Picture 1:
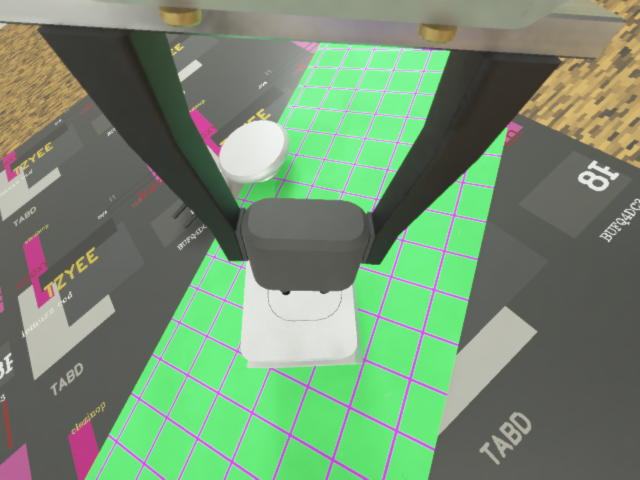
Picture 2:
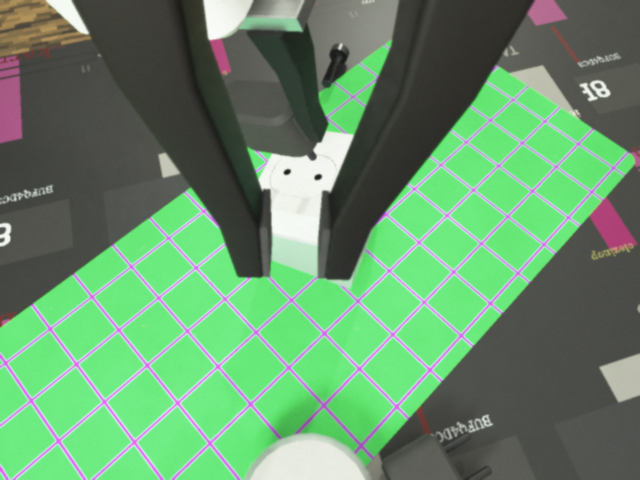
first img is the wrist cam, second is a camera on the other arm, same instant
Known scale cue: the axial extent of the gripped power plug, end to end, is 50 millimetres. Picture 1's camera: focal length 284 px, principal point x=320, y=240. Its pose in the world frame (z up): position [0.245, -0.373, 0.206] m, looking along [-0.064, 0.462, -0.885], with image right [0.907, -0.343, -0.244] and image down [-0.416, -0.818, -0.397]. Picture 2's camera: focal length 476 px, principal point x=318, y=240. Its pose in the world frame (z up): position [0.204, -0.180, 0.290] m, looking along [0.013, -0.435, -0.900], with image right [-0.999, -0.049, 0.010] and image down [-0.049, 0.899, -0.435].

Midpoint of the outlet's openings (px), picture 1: x=304, y=290
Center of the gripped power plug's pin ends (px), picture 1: x=304, y=289
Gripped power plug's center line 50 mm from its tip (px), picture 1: x=306, y=218
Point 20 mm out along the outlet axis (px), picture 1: x=303, y=278
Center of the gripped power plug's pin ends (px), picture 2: x=297, y=155
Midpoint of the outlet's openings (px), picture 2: x=302, y=174
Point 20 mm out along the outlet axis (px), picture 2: x=292, y=150
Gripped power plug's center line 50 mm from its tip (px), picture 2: x=254, y=98
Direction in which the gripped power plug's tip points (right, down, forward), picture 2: [0.34, 0.34, 0.88]
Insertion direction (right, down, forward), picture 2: [0.24, 0.51, 0.83]
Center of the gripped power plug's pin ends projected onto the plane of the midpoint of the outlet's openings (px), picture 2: x=304, y=170
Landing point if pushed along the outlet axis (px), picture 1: x=305, y=296
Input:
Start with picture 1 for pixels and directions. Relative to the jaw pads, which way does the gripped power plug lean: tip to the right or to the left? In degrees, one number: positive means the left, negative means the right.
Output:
0
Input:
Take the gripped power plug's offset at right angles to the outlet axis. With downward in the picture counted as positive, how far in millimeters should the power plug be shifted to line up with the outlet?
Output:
-3 mm
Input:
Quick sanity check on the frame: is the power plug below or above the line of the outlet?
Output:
Below
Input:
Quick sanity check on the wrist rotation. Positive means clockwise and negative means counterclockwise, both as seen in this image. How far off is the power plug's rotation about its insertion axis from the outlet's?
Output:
2°
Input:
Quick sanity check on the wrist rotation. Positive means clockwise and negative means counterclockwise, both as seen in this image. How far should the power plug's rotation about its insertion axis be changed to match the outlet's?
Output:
-2°
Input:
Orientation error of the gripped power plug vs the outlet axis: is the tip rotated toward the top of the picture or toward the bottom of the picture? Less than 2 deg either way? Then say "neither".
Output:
Down
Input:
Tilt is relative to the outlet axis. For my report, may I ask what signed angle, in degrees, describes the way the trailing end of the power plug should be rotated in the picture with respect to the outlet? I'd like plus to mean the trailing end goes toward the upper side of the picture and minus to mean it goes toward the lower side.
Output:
-12°
